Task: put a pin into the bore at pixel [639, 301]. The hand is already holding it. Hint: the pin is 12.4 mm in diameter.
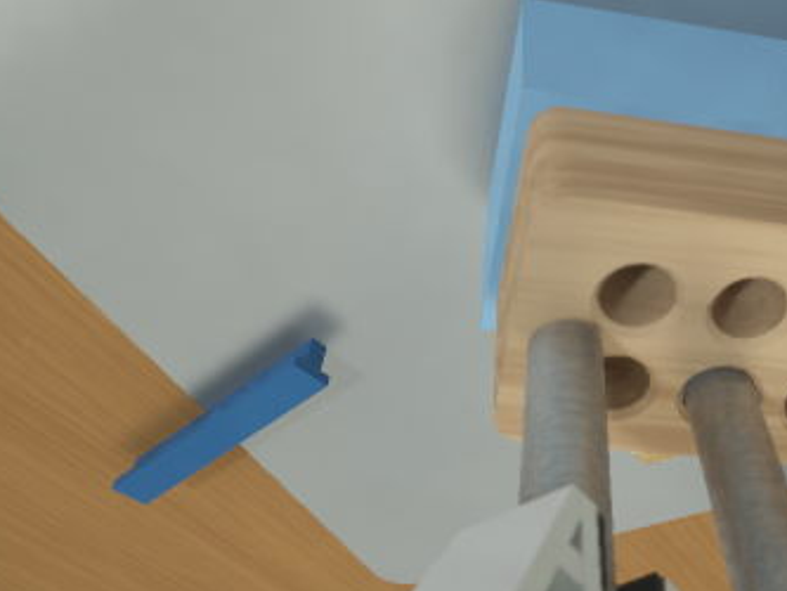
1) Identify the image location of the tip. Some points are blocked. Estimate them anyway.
[565, 348]
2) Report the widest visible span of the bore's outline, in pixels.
80
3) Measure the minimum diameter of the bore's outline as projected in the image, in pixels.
63
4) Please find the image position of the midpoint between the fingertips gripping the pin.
[575, 564]
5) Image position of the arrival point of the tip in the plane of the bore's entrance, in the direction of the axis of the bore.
[564, 340]
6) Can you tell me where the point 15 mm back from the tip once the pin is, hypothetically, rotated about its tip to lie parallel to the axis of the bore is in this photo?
[571, 418]
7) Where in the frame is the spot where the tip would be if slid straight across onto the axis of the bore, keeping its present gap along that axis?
[640, 308]
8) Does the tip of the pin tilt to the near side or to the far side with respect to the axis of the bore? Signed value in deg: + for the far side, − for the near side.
-2
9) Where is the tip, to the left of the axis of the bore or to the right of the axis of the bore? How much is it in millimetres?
13 mm left
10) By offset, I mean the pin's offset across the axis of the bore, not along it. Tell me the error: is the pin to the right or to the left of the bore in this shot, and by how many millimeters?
To the left, 13 millimeters
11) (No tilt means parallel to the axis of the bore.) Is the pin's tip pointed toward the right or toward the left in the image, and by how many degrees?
Toward the right, 4°
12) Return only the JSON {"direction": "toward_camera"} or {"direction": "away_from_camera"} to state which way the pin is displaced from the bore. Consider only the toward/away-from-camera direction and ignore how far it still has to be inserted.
{"direction": "away_from_camera"}
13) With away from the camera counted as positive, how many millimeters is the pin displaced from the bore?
6 mm
